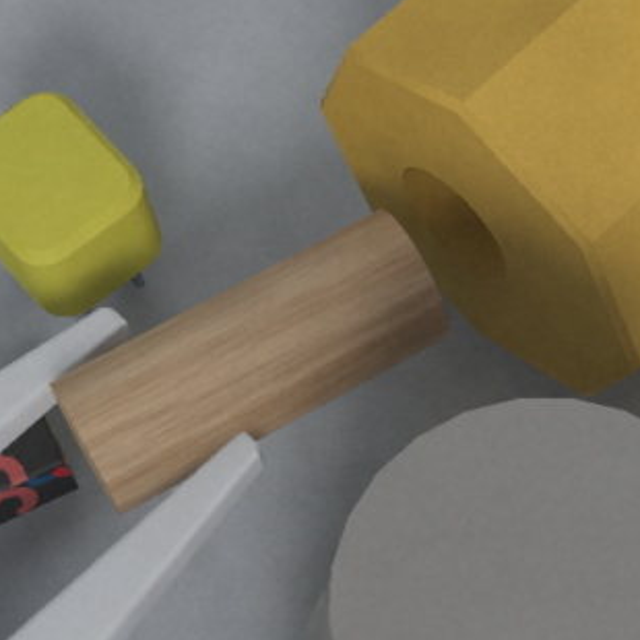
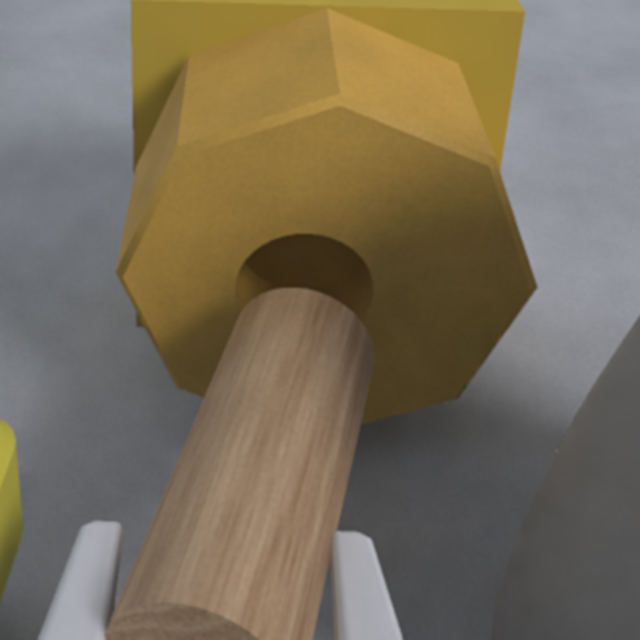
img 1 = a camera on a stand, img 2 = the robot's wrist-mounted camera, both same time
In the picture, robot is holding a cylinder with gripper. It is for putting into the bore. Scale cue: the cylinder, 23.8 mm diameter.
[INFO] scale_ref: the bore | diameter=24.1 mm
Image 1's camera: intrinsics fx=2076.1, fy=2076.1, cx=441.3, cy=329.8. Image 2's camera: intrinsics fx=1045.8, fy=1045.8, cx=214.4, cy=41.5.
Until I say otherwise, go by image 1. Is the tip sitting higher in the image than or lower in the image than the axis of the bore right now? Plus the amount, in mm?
1.5 mm lower
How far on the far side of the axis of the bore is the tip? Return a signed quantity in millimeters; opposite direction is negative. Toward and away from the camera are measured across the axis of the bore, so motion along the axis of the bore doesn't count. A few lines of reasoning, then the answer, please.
Image 1: tip at x=412, y=273, bore at x=453, y=224
Image 2: tip at x=303, y=347, bore at x=303, y=290
Let g be the gap along the axis, d the offset away from image 1's camera, and s the offset downward in image 1
s ≈ 1.5 mm
In image 1 it looks 10.4 mm out along the axis: 0.95 g + 0.32 d = 10.4
In image 2 it looks -0.7 mm across the axis (right is positive): -0.51 d + 0.86 s = -0.7
Solving: g = 9.6 mm, d = 3.9 mm
So: 3.9
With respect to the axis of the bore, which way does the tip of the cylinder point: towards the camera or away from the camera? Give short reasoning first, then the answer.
If it were straight, the cylinder would be seen about 73° from end-on
It's seen about 78° from end-on
Its back end leans 78 - 73 = 5° away from the camera, so its tip points towards the camera
So: Towards
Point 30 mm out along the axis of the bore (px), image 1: x=321, y=343
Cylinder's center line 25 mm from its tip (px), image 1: x=279, y=344
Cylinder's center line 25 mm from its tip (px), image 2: x=268, y=456
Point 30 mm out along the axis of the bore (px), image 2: x=312, y=419
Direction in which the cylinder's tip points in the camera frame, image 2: [0.28, -0.38, 0.88]
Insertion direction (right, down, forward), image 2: [0.04, -0.42, 0.90]
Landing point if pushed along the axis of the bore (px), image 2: x=301, y=309
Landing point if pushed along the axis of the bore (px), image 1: x=454, y=236
